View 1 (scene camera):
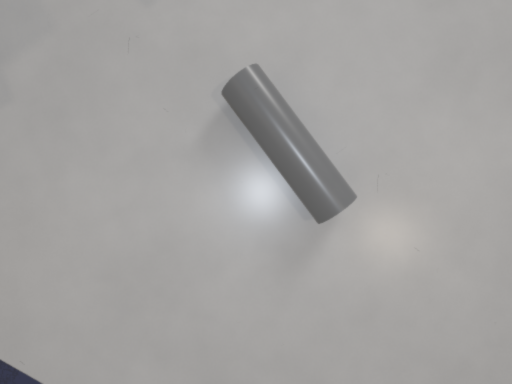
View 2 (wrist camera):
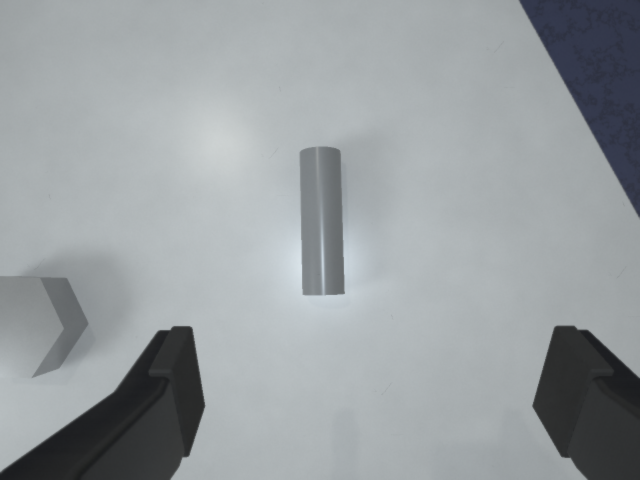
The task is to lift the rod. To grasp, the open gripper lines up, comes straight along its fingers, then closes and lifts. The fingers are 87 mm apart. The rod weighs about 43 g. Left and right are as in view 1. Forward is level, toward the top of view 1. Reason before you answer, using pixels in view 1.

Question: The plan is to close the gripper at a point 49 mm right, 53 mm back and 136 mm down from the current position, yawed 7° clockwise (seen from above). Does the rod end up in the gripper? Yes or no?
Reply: Open fingertips: (227, 208) and (378, 125)
Their height above the table: 29 mm
Way in: clear.
The fingers overlap it by 3 mm from their tips.
They meet a corner or a slope.
That's too steep for friction to hold.
Answer: No
